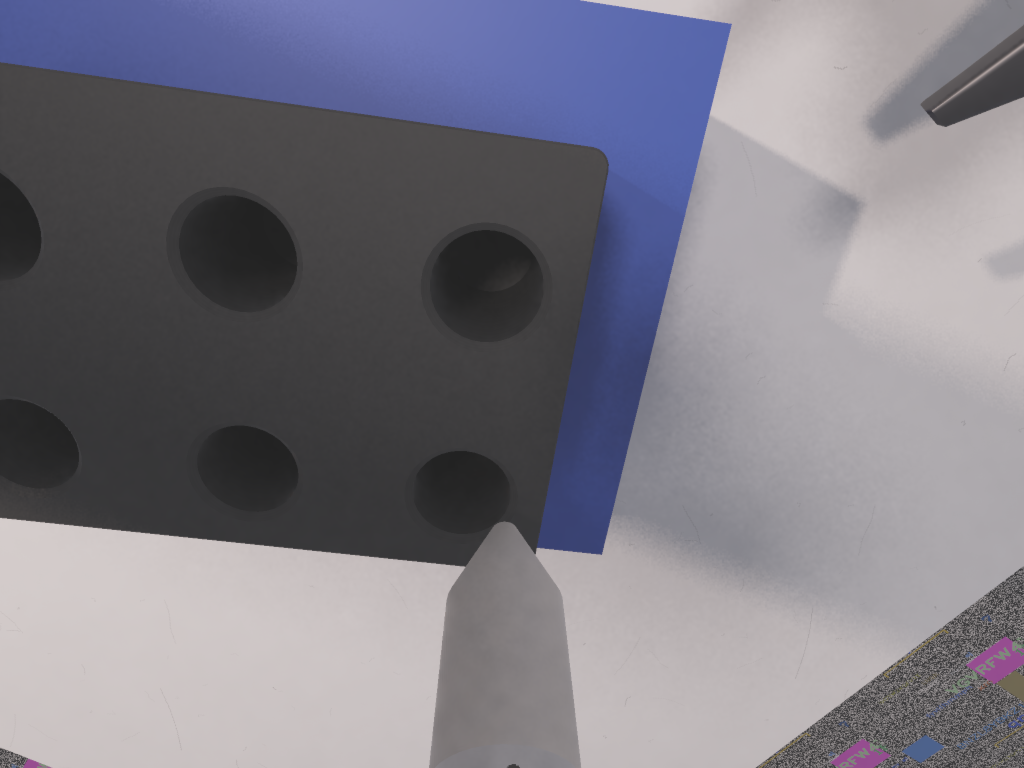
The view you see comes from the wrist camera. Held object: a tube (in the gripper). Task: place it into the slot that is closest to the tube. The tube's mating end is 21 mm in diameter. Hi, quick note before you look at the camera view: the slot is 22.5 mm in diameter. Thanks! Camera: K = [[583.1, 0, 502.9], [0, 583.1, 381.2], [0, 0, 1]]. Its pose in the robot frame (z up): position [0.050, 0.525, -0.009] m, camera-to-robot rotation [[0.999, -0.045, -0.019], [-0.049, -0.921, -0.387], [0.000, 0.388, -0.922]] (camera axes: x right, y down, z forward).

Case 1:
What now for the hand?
Swing the tube's tail end 6.2 degrees toward the camera, pivoting on its tip. Shift the tube 9.8 mm left. Then slide it straight in.
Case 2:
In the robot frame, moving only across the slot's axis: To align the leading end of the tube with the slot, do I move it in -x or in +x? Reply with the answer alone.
-x
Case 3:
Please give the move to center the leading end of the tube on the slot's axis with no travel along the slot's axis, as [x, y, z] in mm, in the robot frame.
[-9.8, 0.7, 0.0]
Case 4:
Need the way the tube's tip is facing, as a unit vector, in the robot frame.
[0.00, 0.11, -0.99]
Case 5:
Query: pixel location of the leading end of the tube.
(504, 531)
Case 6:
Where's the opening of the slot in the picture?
(461, 497)
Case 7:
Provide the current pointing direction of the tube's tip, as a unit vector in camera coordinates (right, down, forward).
[0.00, -0.49, 0.87]
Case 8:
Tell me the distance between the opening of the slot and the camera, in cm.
13.5 cm
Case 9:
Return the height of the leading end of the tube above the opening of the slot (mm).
11.9 mm
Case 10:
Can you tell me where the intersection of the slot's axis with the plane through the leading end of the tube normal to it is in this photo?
(457, 530)
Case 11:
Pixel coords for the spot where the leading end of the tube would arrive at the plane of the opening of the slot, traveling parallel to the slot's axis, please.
(504, 498)
